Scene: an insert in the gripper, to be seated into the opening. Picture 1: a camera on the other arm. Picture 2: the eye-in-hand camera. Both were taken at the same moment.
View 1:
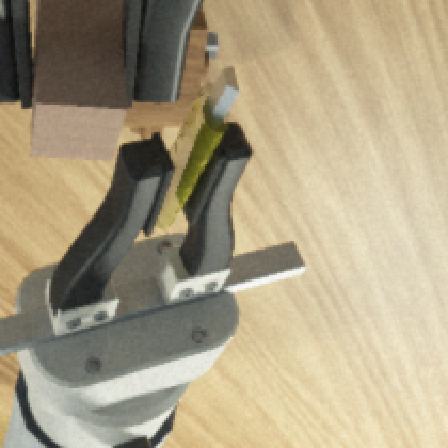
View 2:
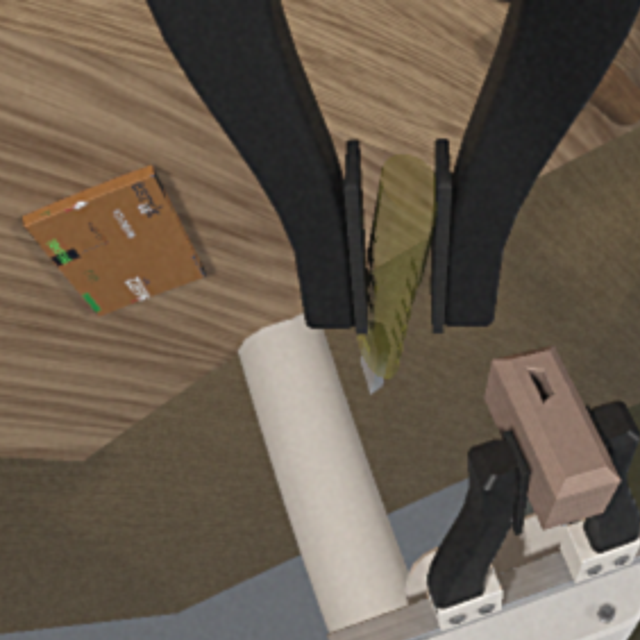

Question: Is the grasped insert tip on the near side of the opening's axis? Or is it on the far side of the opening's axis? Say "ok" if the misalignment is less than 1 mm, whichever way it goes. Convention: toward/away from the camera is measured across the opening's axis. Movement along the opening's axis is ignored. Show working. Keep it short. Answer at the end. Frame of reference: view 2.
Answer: View 2: leading end at (372, 377), opening at (542, 382)
View 1: leading end at (231, 77), opening at (71, 62)
Let g be the gap along the axis, d the offset away from view 2's camera, and s the offset to the right in view 2
s ≈ -30.1 mm
In view 2 it looks -7.4 mm out along the axis: 0.58 g + 0.8 d + 0.13 s = -7.4
In view 1 it looks -2.8 mm out along the axis: 0.66 g - 0.62 d + 0.43 s = -2.8
Solving: g = 6.7 mm, d = -9.2 mm
=> Near side
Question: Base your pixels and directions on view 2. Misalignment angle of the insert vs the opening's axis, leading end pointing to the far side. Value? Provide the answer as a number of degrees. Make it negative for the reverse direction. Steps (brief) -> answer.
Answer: If it were straight, the insert would be seen about 34° from end-on
It's seen about 33° from end-on
Its back end leans 34 - 33 = 1° to the near side, so its leading end points to the far side
=> 1
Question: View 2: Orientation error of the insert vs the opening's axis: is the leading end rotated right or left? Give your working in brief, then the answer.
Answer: Leading end at (372, 377)
30 mm back along its center line: (394, 266)
If it were straight, that would be at (372, 262)
The difference has a component of 22.7 px right
At about 6.95 px/mm, that's 22.7 / 6.95 = 3.3 mm
Its back end leans asin(3.3 / 30) = 6° that way, so its leading end points left
=> Left
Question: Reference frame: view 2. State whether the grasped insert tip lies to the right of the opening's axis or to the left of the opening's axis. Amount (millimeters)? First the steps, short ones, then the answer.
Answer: Leading end at (372, 377), opening at (542, 382)
Gap along the axis ≈ 6.9 mm
Pushed straight in, it lands at (372, 398)
Its miss has a component of 166.2 px left
Scale that way ≈ 5.53 px/mm
Offset = 166.2 / 5.53 = 30.1 mm
=> Left, 30.1 mm
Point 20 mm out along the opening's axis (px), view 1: (60, 128)
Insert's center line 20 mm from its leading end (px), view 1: (197, 139)
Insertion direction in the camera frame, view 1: [0.12, -0.31, -0.94]
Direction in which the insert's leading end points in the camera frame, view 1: [0.21, -0.35, -0.91]
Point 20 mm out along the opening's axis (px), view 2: (562, 316)
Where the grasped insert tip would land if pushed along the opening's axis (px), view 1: (240, 54)
